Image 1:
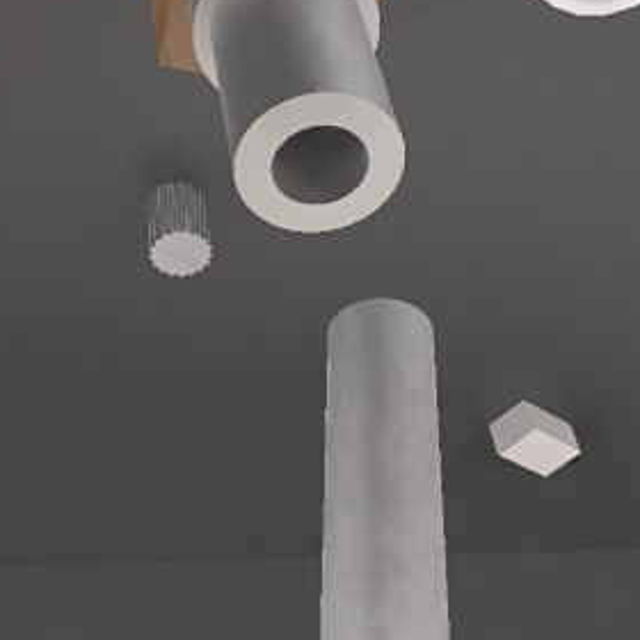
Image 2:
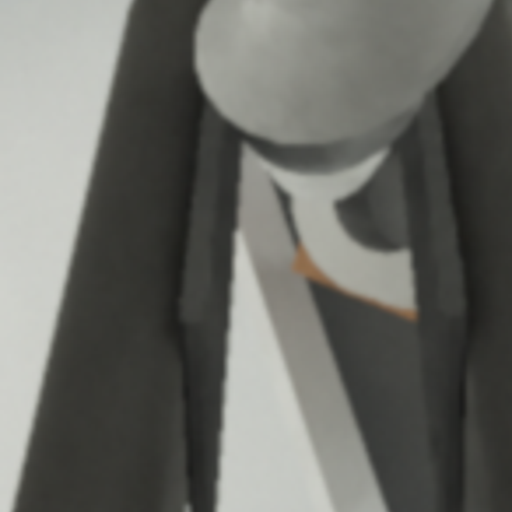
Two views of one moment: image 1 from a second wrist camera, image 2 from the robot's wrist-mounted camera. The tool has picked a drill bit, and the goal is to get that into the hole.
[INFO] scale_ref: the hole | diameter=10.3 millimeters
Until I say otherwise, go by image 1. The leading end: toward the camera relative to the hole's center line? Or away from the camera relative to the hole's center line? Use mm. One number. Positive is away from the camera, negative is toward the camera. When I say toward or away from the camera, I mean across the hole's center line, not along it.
4
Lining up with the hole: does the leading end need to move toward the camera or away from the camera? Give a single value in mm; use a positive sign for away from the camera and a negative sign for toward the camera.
-4
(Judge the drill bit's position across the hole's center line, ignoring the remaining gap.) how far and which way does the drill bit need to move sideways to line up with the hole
2 mm left
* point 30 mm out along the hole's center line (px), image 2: (329, 184)
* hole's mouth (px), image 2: (385, 193)
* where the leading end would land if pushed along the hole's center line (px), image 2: (358, 148)
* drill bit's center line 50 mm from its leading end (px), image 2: (320, 72)
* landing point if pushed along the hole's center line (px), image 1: (345, 193)
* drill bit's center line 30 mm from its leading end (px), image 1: (384, 606)
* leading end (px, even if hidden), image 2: (321, 136)
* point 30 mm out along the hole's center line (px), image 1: (374, 385)
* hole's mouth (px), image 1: (320, 166)
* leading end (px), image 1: (380, 327)
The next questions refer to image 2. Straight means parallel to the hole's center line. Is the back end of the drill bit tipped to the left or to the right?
right
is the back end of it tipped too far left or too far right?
right
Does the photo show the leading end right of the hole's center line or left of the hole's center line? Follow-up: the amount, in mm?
left, 3 mm
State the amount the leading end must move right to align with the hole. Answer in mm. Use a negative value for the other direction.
3
